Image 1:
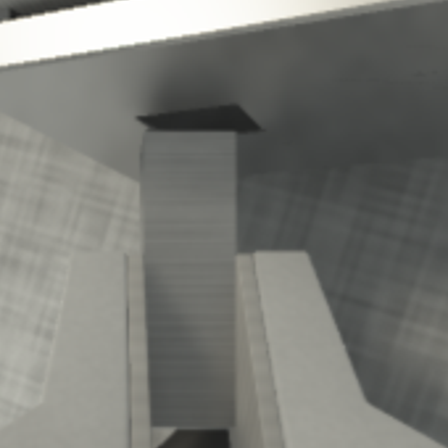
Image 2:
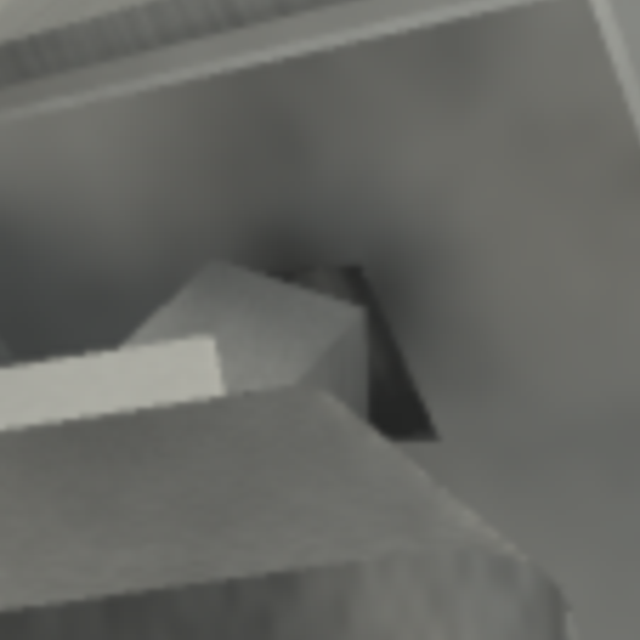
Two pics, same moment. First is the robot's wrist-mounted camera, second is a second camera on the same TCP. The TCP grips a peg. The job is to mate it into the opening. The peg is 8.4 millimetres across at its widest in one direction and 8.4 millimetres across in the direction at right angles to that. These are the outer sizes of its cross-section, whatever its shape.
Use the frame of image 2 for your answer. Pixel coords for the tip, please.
(295, 350)
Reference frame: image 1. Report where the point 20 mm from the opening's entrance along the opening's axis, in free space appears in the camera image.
(201, 334)
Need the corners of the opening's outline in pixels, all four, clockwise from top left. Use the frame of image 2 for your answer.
(210, 283), (359, 267), (435, 437), (286, 439)
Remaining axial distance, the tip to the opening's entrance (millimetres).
1.5 mm
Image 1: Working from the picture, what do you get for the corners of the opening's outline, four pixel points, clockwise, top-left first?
(135, 117), (235, 104), (263, 131), (171, 141)
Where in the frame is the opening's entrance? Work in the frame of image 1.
(201, 124)
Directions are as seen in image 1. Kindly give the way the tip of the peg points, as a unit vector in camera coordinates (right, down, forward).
[0.00, -1.00, 0.01]
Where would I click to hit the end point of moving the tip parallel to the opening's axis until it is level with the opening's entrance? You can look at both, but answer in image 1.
(185, 125)
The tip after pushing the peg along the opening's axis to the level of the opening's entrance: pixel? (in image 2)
(312, 332)
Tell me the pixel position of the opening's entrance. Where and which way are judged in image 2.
(320, 358)
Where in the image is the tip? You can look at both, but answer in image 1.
(185, 141)
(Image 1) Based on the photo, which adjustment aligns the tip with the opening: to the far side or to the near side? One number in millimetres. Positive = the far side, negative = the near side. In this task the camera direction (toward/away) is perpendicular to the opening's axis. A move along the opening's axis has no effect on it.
-0.3
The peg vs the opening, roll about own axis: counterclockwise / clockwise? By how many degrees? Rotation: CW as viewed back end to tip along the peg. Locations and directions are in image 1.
24 degrees clockwise
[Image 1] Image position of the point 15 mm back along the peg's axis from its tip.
(185, 297)
